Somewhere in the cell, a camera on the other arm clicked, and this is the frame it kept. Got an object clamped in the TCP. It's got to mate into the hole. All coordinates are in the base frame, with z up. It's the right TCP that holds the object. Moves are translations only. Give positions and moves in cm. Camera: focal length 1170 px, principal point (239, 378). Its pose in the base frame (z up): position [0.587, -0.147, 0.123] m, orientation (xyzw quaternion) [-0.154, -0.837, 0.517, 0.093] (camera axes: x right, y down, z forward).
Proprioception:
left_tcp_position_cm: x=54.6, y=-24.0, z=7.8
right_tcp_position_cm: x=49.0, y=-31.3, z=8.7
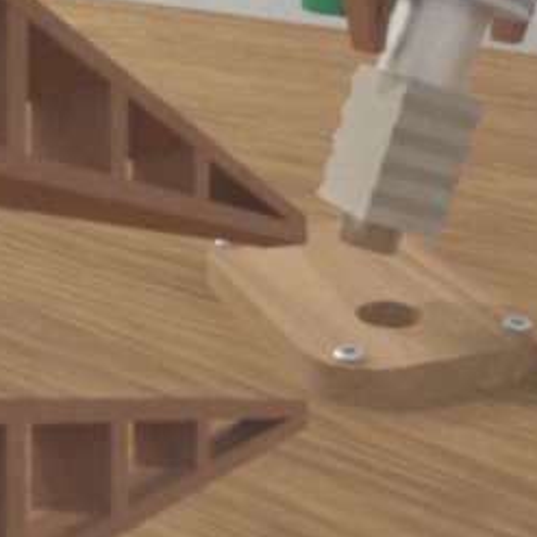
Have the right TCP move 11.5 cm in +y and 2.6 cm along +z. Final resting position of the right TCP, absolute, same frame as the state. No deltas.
x=49.0, y=-19.8, z=11.3
